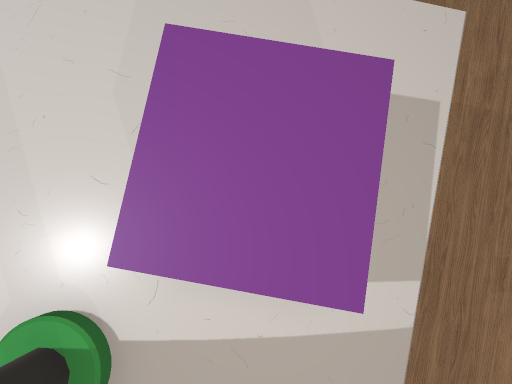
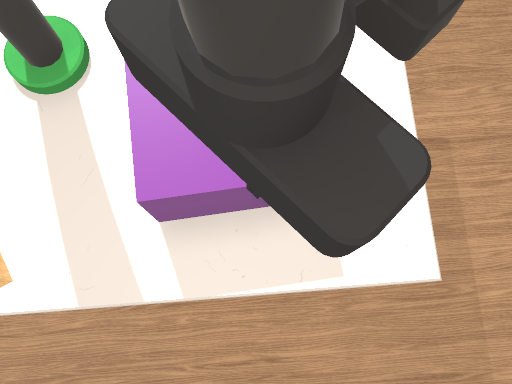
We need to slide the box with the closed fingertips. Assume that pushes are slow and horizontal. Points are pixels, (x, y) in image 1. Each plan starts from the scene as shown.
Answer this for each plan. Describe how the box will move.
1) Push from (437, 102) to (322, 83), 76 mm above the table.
It slides, and turns counterclockwise by about 20° (seen from above).
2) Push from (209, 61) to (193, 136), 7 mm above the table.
It slides, and turns counterclockwise by about 25° (seen from above).
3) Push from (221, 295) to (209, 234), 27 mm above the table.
It slides, and turns clockwise by about 15° (seen from above).
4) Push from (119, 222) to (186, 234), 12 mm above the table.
It slides, and turns counterclockwise by about 15° (seen from above).
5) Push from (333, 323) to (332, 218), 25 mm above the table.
It slides, and turns counterclockwise by about 20° (seen from above).
